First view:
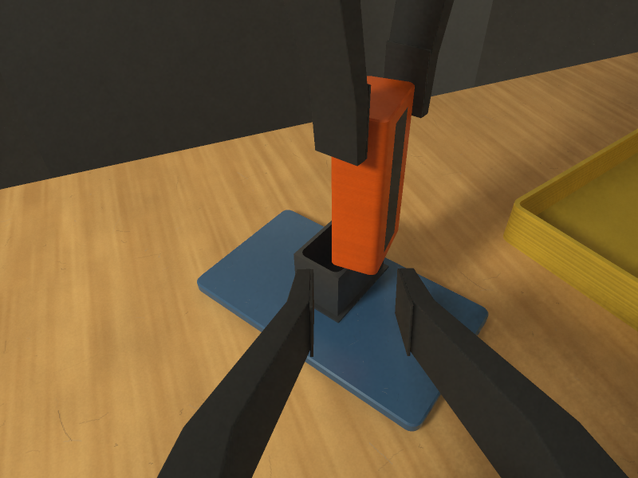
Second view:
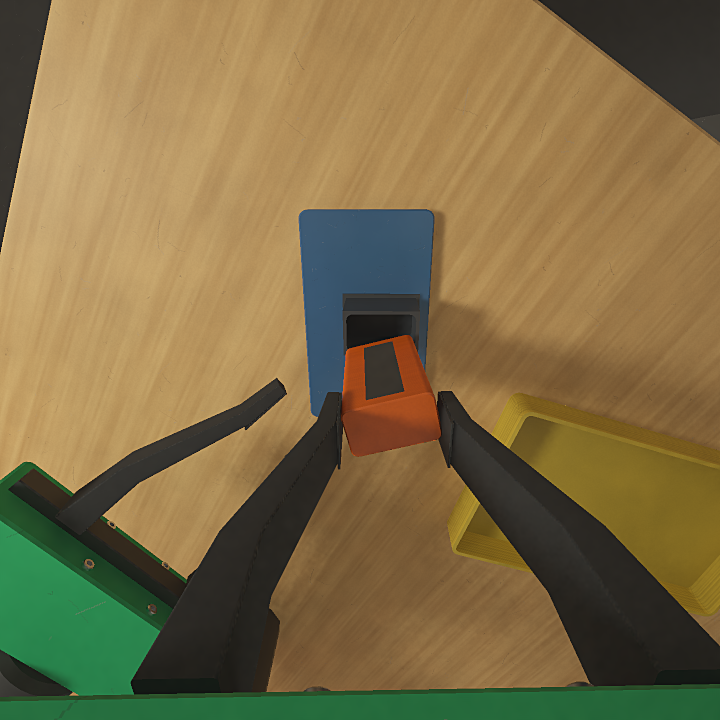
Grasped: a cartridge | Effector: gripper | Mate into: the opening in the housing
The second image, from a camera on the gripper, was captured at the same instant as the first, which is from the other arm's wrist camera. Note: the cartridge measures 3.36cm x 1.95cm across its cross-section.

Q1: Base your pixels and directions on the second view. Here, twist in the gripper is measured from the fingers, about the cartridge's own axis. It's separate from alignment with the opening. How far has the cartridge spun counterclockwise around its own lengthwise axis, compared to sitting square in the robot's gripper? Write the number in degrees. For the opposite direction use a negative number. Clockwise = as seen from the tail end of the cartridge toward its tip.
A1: +14

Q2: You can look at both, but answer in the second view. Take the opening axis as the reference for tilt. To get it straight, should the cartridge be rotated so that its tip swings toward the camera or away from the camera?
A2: Toward the camera

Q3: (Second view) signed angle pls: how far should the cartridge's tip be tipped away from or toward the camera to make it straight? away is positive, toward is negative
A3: -2°

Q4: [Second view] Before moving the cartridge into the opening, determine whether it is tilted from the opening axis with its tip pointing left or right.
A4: Left

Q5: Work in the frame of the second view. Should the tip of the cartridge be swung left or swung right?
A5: It should be swung right.

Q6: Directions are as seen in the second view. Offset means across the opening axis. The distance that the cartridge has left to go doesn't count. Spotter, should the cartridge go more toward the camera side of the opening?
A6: Yes

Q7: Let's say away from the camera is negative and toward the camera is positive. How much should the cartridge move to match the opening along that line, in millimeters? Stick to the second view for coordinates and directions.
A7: +12.0 mm

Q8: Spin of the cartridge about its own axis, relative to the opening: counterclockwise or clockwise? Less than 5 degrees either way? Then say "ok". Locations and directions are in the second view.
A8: Counterclockwise

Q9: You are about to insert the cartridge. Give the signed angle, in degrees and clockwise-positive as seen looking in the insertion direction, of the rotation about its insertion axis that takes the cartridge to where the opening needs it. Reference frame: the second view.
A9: +14°
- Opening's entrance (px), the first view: (341, 240)
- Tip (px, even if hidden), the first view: (366, 245)
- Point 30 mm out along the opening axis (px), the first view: (343, 186)
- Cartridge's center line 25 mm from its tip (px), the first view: (369, 196)
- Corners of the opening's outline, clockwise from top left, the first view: (299, 253), (345, 211), (382, 229), (337, 274)
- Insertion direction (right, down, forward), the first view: [0.00, 0.73, 0.68]
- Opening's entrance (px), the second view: (380, 334)
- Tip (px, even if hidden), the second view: (382, 359)
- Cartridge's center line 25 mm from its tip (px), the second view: (385, 379)
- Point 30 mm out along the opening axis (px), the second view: (381, 357)
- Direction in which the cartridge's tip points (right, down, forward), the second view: [-0.01, -0.37, 0.93]
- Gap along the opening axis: 3.6 mm
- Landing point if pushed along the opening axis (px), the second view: (382, 356)
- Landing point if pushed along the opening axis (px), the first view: (365, 251)
